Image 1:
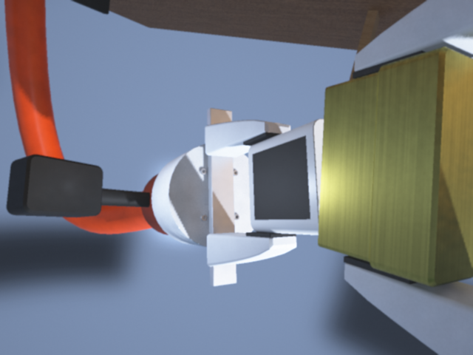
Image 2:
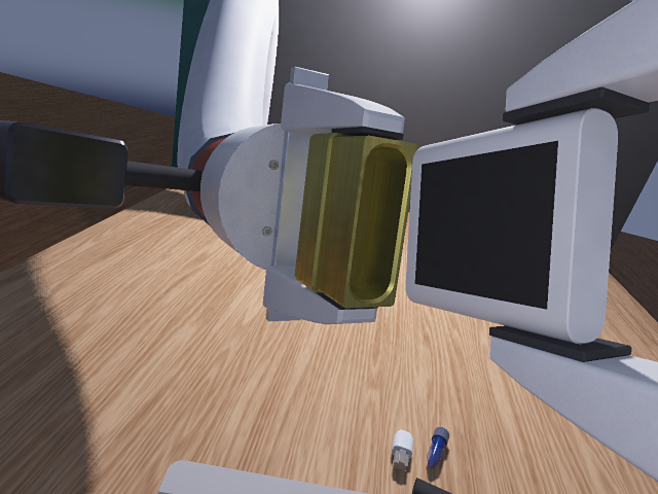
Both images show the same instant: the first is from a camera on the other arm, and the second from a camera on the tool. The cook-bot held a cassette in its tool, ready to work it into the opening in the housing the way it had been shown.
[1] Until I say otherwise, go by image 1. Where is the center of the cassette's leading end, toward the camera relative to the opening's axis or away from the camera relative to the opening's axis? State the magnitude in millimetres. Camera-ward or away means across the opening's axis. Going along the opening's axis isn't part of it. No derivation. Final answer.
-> 7.5 mm away

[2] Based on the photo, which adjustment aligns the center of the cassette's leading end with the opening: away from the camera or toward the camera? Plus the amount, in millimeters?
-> 7.5 mm toward

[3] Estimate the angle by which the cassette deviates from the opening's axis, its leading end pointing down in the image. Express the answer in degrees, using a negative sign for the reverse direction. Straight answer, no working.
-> -9

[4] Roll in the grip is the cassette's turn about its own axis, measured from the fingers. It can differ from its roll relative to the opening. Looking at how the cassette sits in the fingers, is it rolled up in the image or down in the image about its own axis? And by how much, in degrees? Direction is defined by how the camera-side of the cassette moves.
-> 0°

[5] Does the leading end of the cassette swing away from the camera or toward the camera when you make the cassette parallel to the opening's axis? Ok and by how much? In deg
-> 1° away

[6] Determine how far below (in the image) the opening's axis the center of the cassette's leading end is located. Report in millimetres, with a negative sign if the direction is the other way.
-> 3.3

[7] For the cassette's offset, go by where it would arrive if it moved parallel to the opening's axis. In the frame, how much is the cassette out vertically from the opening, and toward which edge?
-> 3.3 mm, toward the bottom edge
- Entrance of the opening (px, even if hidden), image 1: (342, 168)
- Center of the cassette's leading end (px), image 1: (328, 175)
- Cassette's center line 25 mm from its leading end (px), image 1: (292, 181)
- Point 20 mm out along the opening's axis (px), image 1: (307, 168)
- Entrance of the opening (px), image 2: (380, 226)
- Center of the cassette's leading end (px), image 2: (425, 225)
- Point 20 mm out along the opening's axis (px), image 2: (415, 236)
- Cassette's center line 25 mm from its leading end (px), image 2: (483, 226)
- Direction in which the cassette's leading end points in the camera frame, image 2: [-0.47, -0.05, 0.88]
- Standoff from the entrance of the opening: 14.9 mm
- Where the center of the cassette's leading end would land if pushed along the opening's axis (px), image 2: (399, 218)
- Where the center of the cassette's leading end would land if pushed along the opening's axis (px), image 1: (355, 176)
